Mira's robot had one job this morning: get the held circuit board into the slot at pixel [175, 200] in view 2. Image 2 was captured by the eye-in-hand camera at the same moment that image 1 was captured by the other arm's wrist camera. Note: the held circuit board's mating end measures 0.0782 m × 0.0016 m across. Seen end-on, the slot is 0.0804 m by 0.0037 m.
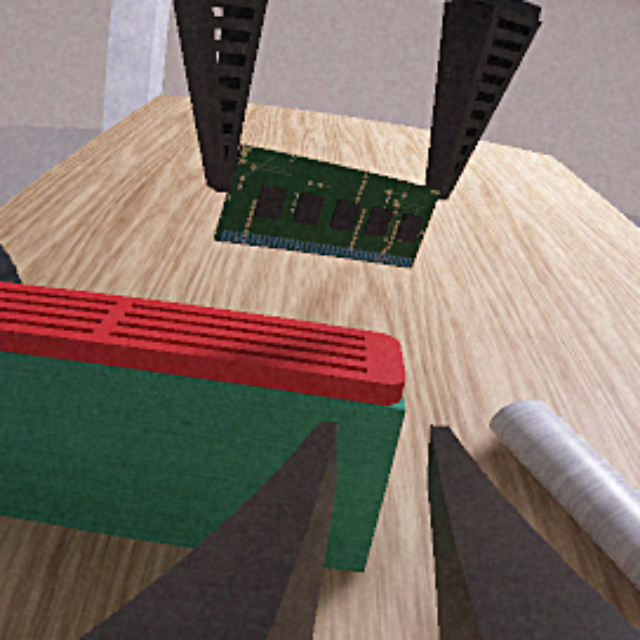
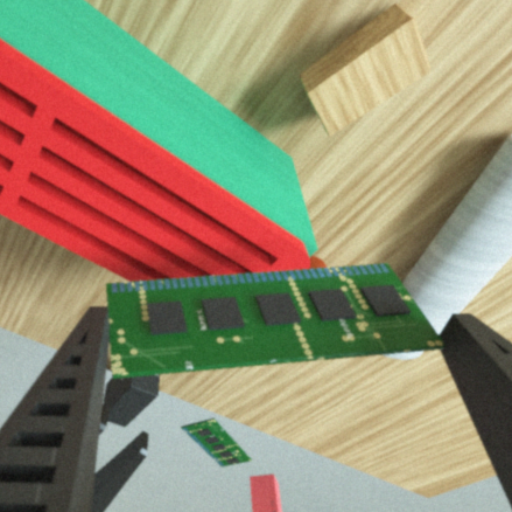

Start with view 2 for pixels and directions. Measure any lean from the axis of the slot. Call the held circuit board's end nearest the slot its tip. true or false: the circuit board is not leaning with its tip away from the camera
true
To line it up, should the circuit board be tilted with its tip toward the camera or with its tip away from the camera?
Tilt it 6° with its tip away from the camera.
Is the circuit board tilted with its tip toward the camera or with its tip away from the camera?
It's tilted 6° with its tip toward the camera.
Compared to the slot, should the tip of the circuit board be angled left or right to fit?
Right.
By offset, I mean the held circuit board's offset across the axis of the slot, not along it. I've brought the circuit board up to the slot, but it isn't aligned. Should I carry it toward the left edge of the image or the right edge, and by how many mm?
The left edge, 18.0 mm
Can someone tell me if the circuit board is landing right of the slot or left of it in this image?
It's landing right of it.
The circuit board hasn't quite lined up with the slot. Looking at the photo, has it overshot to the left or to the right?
It has overshot to the right.
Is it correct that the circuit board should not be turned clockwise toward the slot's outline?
No
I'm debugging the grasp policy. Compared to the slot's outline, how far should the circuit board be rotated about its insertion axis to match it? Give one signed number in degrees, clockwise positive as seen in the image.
32°
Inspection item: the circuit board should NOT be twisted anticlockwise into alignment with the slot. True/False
True
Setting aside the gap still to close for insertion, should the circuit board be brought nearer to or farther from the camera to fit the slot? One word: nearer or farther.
nearer
